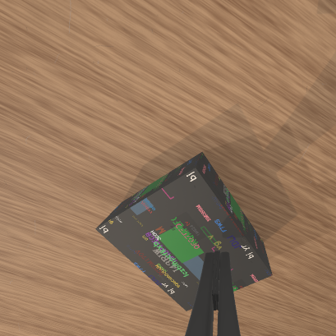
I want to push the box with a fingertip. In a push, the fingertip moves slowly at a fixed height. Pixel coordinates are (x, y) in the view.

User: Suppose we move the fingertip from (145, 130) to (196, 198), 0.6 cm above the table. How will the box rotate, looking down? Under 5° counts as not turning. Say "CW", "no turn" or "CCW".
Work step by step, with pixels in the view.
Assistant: In the view, it goes mostly down.
The center of mass is at (193, 236). Projected to the push's height, it's at (195, 226).
The push's line passes right of the center of mass.
Pushing down, right of the center of mass, turns it clockwise.
Answer: CW
